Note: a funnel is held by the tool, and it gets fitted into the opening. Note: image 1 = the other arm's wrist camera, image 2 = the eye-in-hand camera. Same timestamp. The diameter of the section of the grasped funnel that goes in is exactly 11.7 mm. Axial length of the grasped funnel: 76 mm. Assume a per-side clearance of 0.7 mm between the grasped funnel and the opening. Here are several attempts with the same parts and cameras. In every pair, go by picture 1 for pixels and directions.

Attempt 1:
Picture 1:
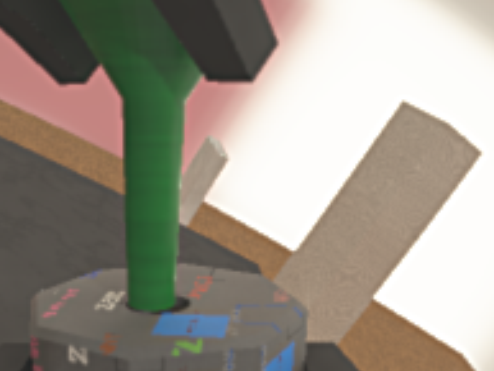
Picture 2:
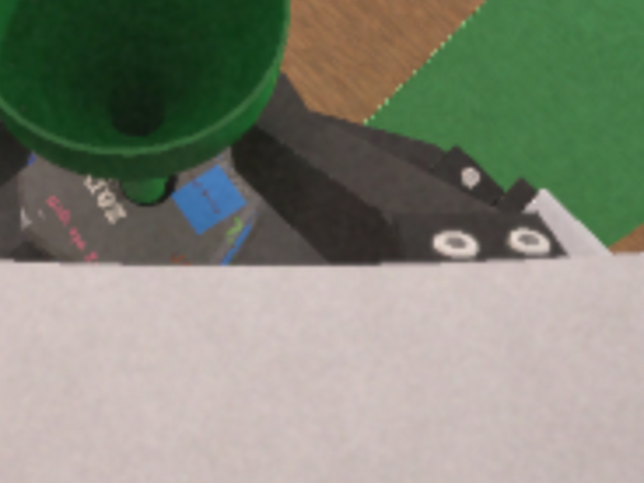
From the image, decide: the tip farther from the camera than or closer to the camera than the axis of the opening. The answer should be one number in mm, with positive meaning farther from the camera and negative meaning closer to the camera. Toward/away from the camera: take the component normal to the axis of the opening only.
-0.2

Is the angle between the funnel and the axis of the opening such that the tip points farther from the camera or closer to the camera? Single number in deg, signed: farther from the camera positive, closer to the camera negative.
2

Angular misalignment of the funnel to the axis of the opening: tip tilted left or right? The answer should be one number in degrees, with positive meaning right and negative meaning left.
-2

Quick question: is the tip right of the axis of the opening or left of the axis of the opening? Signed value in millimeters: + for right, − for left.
-1.5

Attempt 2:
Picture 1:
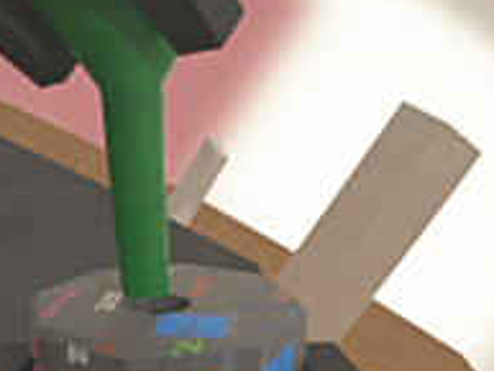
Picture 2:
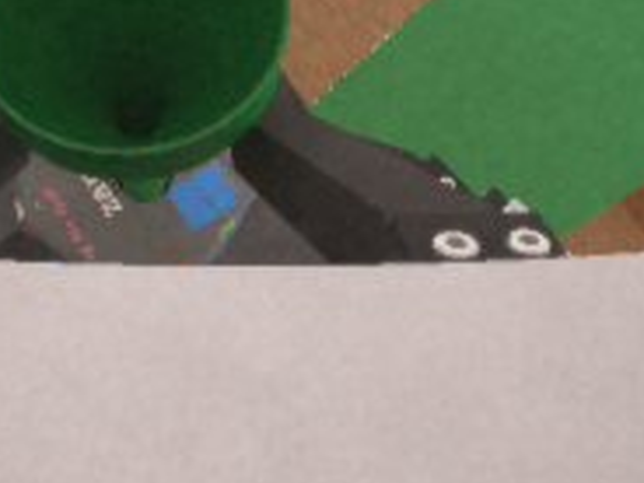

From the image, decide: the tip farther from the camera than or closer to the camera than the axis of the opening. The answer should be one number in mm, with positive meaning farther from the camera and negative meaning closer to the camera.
-2.1

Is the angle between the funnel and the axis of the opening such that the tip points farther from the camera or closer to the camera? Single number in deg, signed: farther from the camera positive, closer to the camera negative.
-3

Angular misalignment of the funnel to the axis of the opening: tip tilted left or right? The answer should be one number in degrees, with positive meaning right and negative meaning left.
3

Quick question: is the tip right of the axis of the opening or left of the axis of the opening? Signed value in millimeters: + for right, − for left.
-2.3

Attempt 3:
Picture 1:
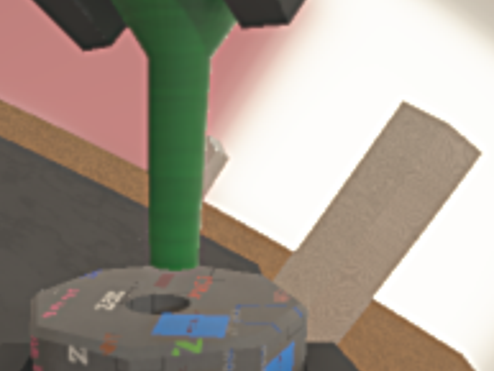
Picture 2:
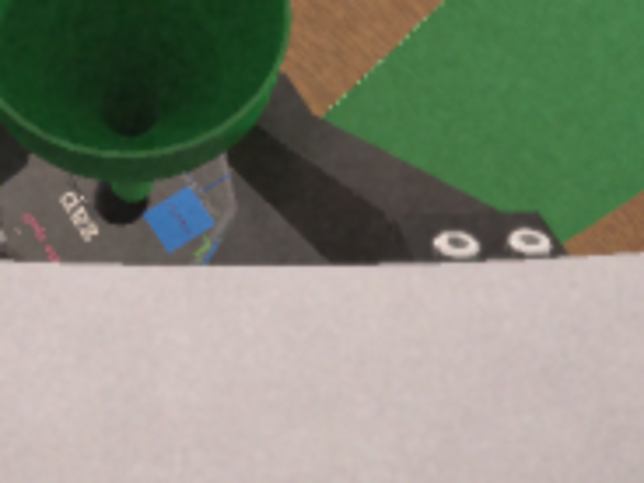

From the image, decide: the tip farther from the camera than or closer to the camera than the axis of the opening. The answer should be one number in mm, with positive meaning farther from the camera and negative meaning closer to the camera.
-1.0

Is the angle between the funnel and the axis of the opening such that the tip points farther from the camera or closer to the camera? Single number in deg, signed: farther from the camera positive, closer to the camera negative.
1

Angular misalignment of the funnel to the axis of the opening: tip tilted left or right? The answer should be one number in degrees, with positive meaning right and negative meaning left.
-2

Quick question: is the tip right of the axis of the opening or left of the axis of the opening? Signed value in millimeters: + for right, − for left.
3.1
